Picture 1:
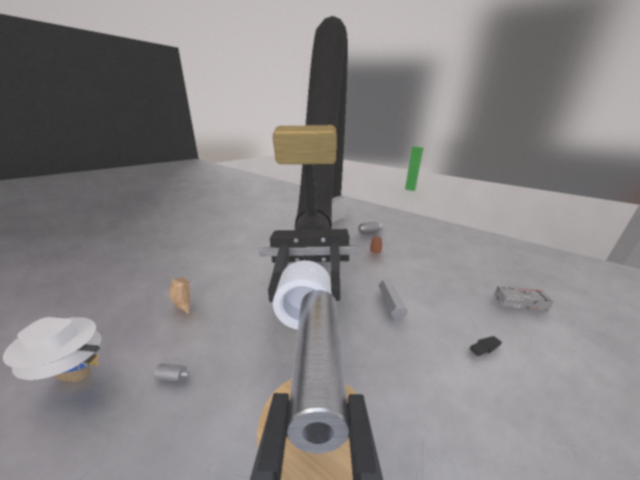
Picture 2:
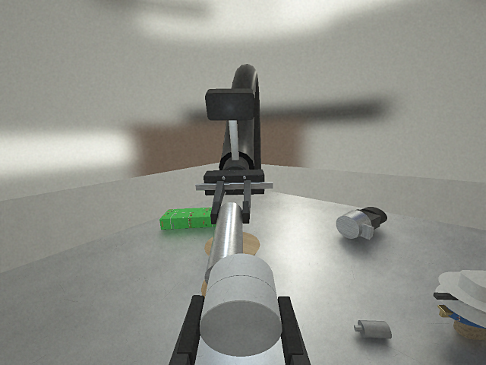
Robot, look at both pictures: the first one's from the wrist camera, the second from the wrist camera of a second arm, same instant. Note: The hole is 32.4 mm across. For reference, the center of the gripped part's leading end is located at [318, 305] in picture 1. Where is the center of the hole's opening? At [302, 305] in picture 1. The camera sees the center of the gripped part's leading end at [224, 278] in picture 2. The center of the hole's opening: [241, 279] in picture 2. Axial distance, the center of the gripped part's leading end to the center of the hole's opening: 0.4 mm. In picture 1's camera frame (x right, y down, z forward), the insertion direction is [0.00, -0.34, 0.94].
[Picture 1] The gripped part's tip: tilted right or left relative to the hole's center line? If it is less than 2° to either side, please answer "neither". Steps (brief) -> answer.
Tip at [318, 305]
50 mm back along its center line: [318, 351]
If it were straight, that would be at [317, 352]
The difference has a component of 1.2 px right
At about 1.61 px/mm, that's 1.2 / 1.61 = 0.7 mm
Its rear end leans asin(0.7 / 50) = 1° that way, so its tip points left
Answer: neither
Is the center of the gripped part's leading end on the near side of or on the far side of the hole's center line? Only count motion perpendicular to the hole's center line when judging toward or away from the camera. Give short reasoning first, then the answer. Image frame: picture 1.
Picture 1: tip at [318, 305], hole at [302, 305]
Picture 2: tip at [224, 278], hole at [241, 279]
Let g be the gap along the axis, d the offset away from picture 1's camera, and s the offset to the right in picture 1
s ≈ 12.8 mm
In picture 1 it looks -1.8 mm out along the axis: 0.57 g + 0.82 d - 0.04 s = -1.8
In picture 2 it looks 0.5 mm out along the axis: 0.73 g - 0.68 d - 0.07 s = 0.5
Solving: g = 0.3 mm, d = -1.8 mm
Answer: Near side
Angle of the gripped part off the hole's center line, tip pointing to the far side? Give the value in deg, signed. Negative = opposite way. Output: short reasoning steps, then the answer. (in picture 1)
If it were straight, the gripped part would be seen about 34° from end-on
It's seen about 34° from end-on
Its rear end leans 34 - 34 = 0°
Answer: 0
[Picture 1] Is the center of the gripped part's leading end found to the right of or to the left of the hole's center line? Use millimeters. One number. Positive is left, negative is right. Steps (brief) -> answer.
Tip at [318, 305], hole at [302, 305]
Gap along the axis ≈ 0.4 mm
Pushed straight in, it lands at [318, 305]
Its miss has a component of 15.9 px right
Scale that way ≈ 1.24 px/mm
Offset = 15.9 / 1.24 = 12.8 mm
Answer: -12.8
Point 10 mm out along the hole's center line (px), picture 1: [301, 313]
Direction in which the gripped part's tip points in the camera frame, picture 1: [-0.01, -0.34, 0.94]
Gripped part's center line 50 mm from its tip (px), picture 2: [228, 236]
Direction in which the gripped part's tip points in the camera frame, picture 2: [0.02, 0.35, -0.94]
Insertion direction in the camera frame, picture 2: [0.00, 0.35, -0.94]
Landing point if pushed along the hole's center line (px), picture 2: [224, 278]
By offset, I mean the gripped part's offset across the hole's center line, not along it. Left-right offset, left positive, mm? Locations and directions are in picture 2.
13.0 mm
